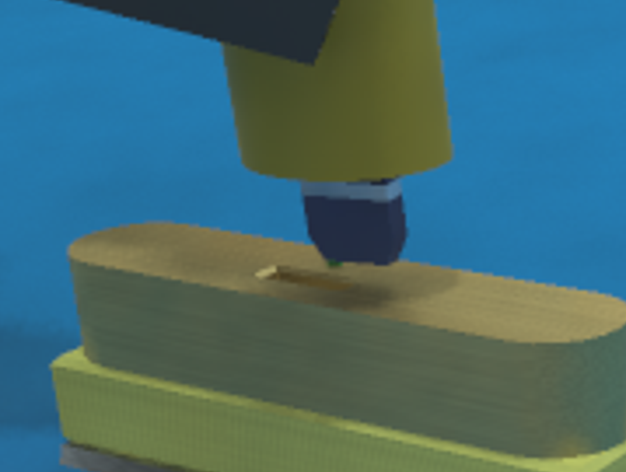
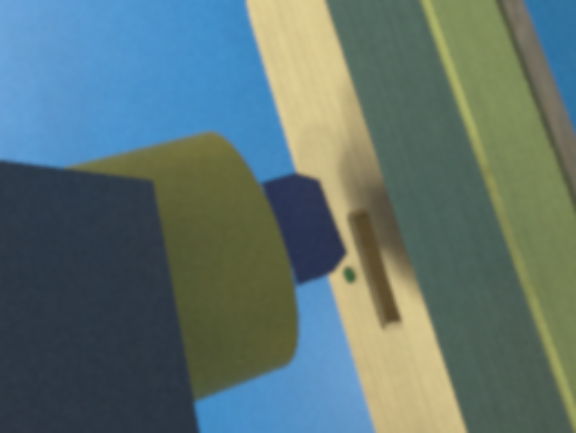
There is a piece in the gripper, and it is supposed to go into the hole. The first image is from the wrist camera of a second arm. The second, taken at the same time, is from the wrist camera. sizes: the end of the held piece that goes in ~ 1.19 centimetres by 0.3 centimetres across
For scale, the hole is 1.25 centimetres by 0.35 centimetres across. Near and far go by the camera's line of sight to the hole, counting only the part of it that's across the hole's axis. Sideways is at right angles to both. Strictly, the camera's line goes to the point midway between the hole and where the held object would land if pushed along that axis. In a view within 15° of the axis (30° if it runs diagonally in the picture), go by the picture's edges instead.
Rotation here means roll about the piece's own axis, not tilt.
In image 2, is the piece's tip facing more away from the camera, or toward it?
Away

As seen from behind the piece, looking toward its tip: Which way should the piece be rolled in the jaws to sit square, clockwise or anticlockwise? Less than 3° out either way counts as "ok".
Anticlockwise

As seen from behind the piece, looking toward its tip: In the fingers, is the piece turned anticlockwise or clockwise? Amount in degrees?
Clockwise, 28°

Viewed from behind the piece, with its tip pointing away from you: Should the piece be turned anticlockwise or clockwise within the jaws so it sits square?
Anticlockwise
